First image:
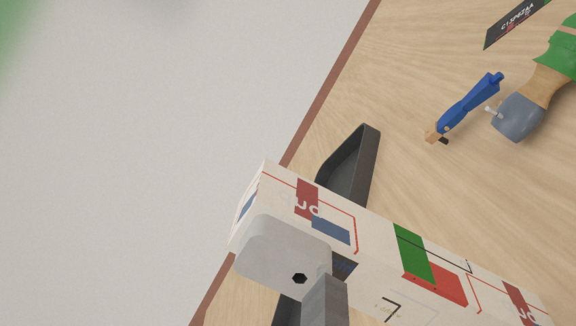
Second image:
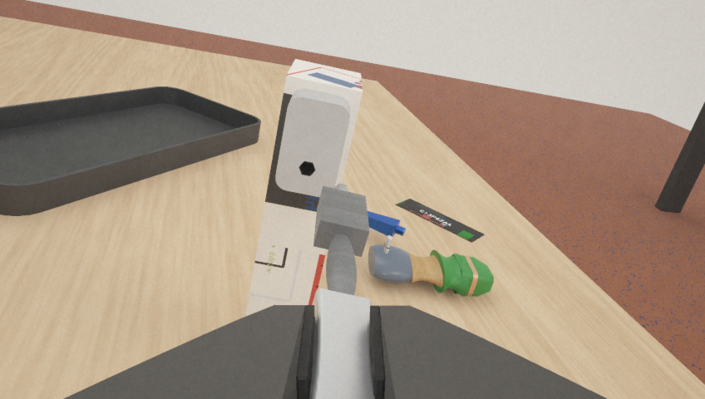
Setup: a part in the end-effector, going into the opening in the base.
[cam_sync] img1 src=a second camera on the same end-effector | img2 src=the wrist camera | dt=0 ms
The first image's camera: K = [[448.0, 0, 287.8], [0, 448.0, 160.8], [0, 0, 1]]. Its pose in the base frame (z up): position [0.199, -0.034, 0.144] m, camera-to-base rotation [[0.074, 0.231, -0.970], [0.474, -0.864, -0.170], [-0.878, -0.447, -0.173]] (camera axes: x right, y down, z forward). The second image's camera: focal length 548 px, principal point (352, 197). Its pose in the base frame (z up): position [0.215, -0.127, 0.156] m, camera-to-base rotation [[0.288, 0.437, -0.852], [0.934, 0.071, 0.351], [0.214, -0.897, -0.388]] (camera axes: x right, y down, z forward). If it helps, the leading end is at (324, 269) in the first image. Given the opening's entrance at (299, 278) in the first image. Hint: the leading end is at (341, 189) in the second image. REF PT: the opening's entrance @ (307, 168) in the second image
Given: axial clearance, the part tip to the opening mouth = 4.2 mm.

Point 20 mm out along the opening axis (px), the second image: (301, 197)
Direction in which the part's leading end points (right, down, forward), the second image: [-0.02, -0.39, 0.92]
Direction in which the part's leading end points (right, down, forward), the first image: [0.07, -0.45, 0.89]
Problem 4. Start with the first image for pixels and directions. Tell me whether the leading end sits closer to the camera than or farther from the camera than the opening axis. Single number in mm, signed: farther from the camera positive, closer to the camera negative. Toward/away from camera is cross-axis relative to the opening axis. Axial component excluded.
-7.8
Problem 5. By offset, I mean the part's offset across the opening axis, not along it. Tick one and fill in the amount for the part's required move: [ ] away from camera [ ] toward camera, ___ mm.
Away from camera, 7.8 mm
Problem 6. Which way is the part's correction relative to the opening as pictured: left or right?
Left
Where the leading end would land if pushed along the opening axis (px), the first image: (324, 259)
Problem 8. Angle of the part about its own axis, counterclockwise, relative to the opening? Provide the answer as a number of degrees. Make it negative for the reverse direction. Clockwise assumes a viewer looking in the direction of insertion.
-2.6
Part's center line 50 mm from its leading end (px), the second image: (341, 287)
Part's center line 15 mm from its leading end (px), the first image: (324, 308)
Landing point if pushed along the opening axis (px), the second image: (341, 183)
